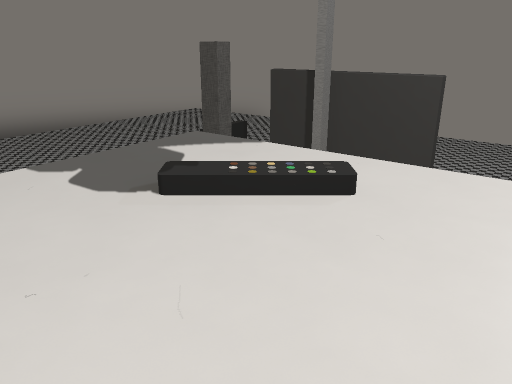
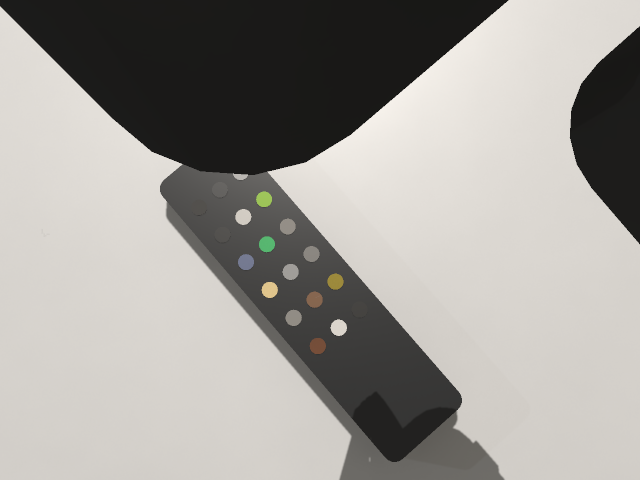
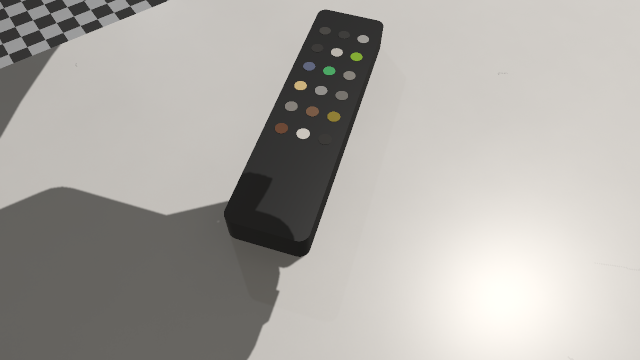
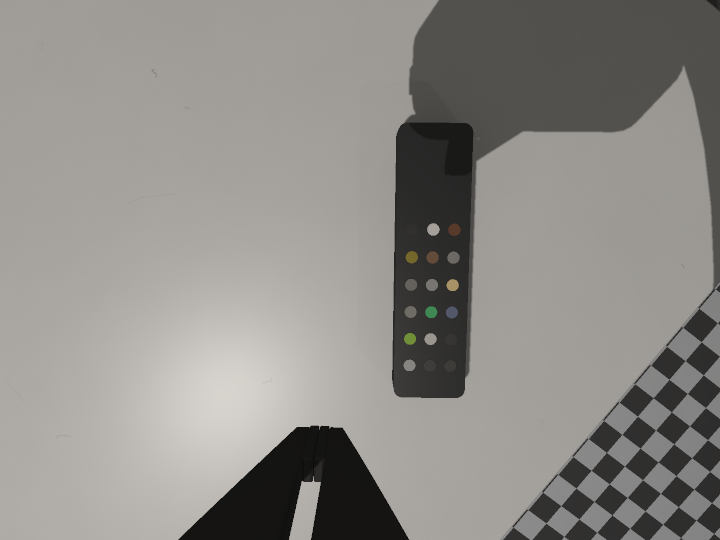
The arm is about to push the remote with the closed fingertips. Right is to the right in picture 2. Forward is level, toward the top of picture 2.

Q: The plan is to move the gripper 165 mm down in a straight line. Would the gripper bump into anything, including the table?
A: No.
